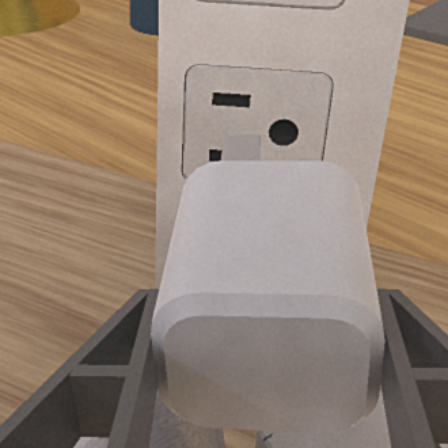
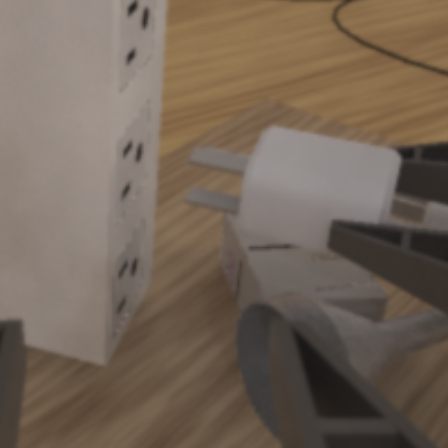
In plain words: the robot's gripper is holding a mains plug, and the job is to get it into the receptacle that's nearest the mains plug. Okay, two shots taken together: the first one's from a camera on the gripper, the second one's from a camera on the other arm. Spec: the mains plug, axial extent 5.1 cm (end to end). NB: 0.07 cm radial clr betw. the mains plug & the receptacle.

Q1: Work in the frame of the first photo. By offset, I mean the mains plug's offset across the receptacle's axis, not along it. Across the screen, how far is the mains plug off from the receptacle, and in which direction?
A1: 3.3 mm to the right

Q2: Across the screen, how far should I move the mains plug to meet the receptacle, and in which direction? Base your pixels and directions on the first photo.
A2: 3.3 mm to the left

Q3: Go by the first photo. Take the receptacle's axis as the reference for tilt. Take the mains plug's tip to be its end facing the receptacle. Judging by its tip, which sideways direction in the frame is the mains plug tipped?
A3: Right

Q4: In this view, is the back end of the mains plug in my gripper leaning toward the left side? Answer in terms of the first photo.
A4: Yes

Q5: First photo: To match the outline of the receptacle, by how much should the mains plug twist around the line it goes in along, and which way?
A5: Clockwise, 6°.

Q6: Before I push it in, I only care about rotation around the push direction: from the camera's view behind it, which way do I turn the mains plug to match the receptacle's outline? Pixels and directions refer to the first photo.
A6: Clockwise

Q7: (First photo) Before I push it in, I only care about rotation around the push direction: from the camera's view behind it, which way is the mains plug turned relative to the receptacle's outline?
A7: Counterclockwise
